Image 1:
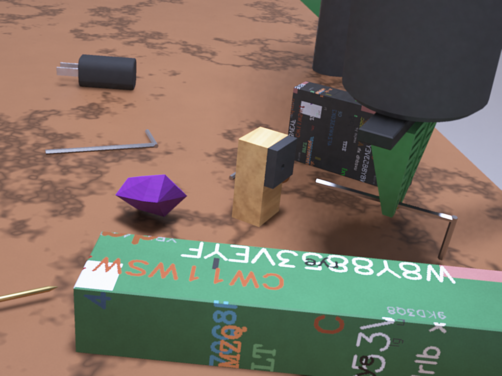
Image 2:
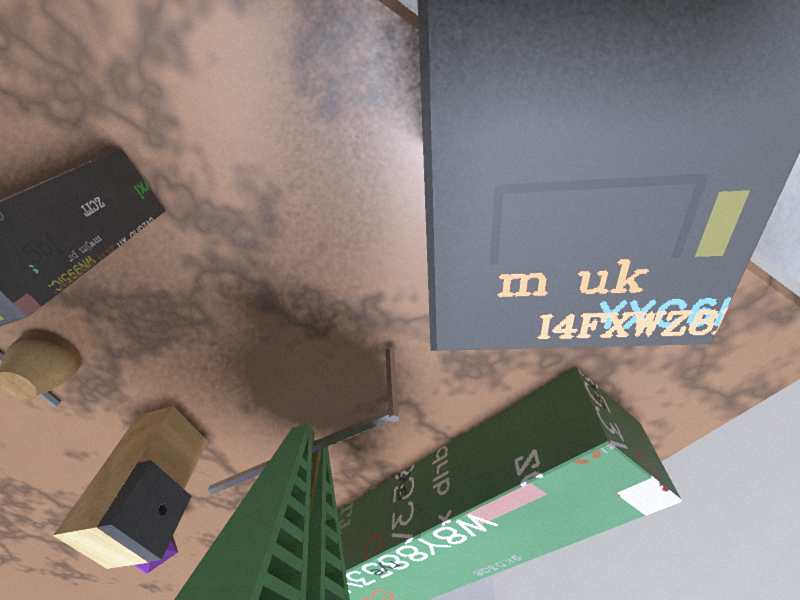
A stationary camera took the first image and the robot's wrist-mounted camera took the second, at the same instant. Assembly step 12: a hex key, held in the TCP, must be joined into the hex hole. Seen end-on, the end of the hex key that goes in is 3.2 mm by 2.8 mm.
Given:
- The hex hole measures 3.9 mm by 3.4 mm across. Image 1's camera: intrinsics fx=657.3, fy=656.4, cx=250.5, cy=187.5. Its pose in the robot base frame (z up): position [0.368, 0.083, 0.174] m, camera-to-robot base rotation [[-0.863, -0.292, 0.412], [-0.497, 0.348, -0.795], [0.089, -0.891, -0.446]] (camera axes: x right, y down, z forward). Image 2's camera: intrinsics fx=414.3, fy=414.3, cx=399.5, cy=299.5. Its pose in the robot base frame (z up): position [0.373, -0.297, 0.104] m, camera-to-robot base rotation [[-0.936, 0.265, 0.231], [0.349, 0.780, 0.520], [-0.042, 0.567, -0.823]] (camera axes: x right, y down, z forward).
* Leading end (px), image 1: (316, 181)
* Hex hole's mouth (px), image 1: (282, 167)
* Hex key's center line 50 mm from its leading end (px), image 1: (413, 208)
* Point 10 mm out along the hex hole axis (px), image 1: (300, 172)
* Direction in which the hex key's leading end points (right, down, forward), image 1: [-0.93, -0.27, 0.24]
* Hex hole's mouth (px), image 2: (163, 509)
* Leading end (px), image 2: (211, 489)
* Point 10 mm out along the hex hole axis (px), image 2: (187, 504)
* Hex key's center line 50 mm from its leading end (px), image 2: (336, 437)
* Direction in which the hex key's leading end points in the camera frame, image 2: [-0.86, 0.43, 0.28]
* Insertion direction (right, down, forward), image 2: [-0.94, 0.27, 0.23]
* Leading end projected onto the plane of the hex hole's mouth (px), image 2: (164, 498)
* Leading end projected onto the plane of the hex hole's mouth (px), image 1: (283, 171)
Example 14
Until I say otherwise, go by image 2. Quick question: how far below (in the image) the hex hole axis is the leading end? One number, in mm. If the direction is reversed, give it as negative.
-3
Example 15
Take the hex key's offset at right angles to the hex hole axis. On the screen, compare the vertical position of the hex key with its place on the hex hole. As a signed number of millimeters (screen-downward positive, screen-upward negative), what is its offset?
-3 mm
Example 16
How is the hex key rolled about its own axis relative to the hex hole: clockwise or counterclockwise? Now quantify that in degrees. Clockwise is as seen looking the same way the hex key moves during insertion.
Unclear from this view: somewhere between 2° counterclockwise and 31° counterclockwise. A closer look or another angle would help.
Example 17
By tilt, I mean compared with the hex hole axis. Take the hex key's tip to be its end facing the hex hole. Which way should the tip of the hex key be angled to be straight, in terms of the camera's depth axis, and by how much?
Toward the camera, 7°
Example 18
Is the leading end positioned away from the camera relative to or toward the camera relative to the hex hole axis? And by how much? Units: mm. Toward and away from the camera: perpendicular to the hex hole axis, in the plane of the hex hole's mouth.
Away, 1 mm
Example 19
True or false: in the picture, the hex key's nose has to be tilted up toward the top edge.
True
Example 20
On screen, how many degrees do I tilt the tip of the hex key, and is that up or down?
9°, up
